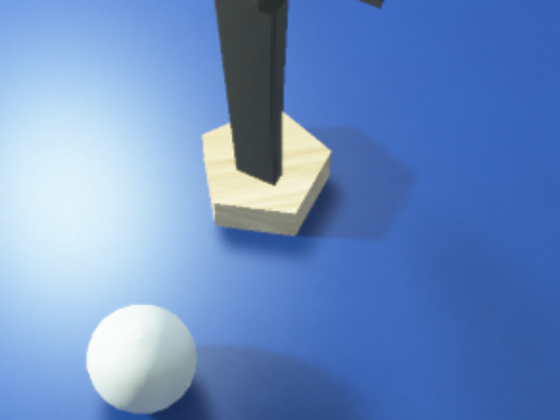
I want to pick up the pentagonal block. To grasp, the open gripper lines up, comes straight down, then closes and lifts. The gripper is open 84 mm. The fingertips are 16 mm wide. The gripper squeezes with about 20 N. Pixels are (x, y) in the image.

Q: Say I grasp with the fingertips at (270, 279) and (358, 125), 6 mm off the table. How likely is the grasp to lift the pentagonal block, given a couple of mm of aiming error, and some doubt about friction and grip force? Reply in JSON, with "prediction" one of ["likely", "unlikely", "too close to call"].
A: {"prediction": "likely"}
